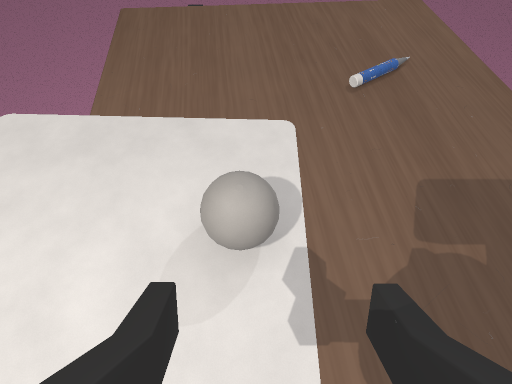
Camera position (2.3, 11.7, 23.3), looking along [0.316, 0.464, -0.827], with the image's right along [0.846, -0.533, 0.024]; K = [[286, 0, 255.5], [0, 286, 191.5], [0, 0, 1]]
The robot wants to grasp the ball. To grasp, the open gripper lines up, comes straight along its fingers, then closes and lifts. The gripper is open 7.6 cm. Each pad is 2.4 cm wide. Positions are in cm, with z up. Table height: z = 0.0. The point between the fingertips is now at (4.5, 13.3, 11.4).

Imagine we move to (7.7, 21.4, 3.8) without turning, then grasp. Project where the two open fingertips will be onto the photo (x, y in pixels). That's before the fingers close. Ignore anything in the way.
(192, 214) and (290, 215)

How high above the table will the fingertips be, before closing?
3.8 cm

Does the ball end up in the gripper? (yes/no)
yes
